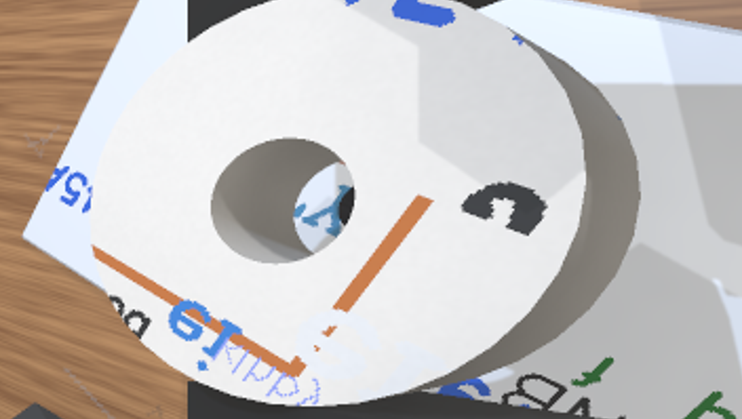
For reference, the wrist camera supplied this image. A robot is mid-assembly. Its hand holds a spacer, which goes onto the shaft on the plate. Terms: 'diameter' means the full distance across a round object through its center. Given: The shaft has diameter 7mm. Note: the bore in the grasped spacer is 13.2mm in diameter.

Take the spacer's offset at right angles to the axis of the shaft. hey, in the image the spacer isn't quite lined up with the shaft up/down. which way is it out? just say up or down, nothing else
down
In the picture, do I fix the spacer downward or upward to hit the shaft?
Fix it upward in the picture.
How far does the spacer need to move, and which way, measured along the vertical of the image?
0.7 mm toward the top
